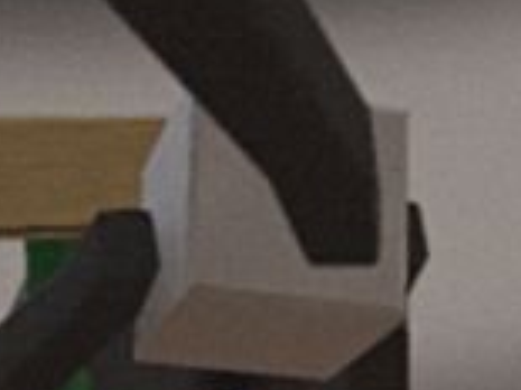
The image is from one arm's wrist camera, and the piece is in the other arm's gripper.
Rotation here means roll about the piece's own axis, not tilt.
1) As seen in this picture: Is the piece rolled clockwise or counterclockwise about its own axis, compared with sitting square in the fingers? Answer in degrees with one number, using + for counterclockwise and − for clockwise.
-10
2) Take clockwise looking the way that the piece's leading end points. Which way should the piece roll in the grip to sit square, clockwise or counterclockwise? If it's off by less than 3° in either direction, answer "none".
clockwise
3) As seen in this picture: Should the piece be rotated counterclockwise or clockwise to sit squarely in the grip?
counterclockwise
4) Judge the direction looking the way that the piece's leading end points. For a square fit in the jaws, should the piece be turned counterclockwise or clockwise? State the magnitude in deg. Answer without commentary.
10° clockwise
